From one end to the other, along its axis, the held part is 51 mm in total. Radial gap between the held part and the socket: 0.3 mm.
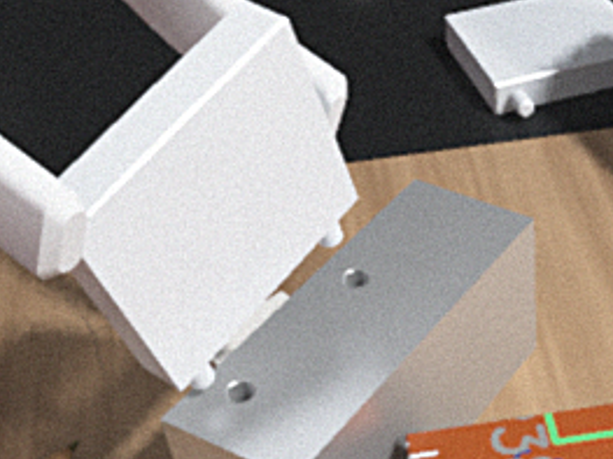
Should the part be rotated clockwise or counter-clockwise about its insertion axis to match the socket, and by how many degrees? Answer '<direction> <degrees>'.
counter-clockwise 7
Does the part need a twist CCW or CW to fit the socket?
It needs a 7° twist CCW.
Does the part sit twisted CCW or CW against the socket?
It sits twisted 7° CW.
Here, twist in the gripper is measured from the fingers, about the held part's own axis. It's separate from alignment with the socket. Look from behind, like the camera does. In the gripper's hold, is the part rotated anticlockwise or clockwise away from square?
It's rotated clockwise by 7 degrees.
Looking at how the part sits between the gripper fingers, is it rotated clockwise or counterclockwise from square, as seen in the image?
Clockwise
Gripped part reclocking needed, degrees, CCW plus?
+7°
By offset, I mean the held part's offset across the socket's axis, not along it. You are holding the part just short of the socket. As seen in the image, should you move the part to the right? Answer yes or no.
Yes
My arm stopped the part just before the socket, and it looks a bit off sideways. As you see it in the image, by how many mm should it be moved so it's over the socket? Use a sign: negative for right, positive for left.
-4.9 mm
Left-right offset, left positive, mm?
4.9 mm
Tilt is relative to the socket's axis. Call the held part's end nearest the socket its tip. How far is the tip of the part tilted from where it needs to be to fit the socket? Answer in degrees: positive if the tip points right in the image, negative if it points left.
+10°
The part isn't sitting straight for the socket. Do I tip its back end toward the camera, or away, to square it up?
Away
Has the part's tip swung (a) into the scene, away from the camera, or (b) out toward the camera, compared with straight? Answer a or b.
a
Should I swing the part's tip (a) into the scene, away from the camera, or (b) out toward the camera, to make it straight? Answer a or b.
b
